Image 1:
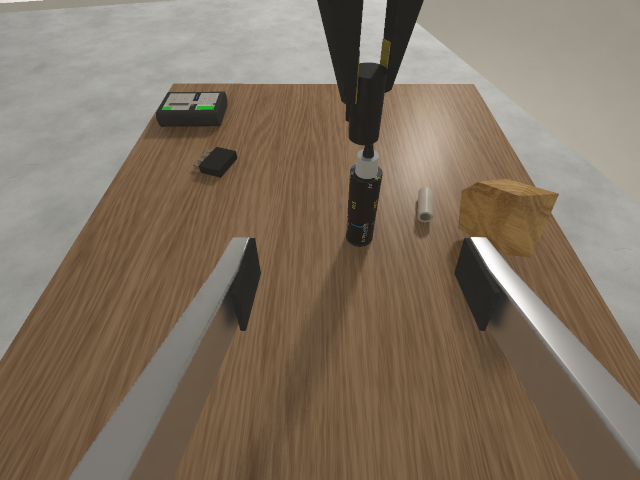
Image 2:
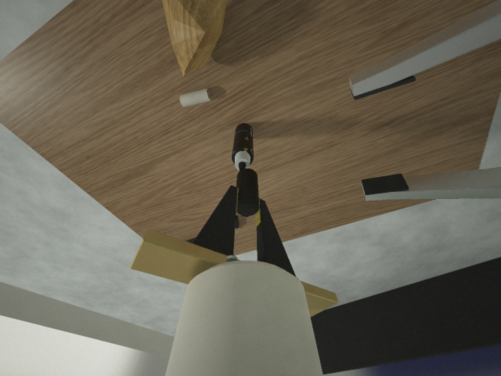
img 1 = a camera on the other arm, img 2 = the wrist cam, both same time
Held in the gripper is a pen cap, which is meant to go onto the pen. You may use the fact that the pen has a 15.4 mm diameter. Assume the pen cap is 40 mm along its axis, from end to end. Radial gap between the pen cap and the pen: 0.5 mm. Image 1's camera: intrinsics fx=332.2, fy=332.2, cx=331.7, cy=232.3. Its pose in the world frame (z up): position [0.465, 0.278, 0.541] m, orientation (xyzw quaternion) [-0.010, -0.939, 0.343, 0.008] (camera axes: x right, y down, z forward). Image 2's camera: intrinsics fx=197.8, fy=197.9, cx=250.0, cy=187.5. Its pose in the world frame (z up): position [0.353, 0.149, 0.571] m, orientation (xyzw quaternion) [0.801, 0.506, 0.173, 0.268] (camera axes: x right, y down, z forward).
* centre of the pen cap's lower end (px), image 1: [363, 136]
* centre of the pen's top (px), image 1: [369, 142]
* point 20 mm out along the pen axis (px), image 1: [372, 113]
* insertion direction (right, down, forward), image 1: [-0.01, 0.64, 0.77]
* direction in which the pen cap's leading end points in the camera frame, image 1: [-0.01, 0.64, 0.77]
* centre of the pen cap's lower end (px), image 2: [247, 176]
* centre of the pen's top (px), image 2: [242, 170]
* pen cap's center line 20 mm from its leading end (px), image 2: [247, 190]
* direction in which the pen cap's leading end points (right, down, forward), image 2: [-0.01, -0.60, 0.80]
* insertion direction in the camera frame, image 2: [-0.01, -0.60, 0.80]
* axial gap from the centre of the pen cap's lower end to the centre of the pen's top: 6.7 mm
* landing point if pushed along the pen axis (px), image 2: [247, 172]
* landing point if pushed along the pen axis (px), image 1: [362, 145]
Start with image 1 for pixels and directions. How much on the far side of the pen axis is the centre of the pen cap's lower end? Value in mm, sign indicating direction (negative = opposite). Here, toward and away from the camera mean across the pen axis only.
-3.8
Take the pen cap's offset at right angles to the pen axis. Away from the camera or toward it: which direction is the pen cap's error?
Toward the camera.
